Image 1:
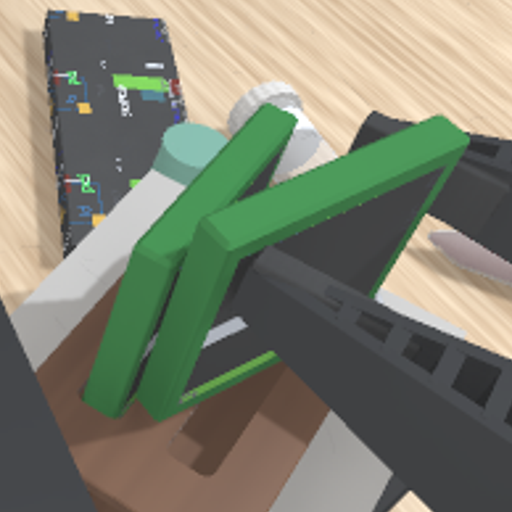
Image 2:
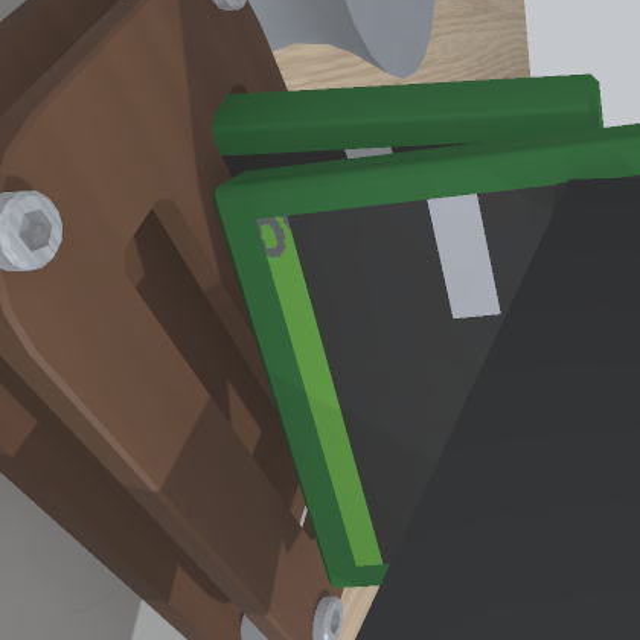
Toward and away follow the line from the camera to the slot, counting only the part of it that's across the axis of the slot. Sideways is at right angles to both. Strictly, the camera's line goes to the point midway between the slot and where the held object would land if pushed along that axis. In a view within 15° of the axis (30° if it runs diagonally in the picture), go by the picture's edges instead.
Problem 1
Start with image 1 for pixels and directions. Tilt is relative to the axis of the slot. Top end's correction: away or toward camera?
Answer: away
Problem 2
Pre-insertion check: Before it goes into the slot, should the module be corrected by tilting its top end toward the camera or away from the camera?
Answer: Its top end should be tilted 4.7° away from the camera.
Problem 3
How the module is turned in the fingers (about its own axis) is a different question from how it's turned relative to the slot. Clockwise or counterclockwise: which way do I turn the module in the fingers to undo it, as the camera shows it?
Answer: counterclockwise
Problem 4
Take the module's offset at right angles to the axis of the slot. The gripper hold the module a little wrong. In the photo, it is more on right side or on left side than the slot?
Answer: Left side
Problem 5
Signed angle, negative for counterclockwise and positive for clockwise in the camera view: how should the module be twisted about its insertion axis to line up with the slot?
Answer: -23.5°
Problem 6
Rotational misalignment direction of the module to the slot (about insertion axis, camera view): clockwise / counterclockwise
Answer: clockwise
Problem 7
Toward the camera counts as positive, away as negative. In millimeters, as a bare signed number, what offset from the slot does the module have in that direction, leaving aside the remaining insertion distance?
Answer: -2
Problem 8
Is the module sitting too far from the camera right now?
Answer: Yes
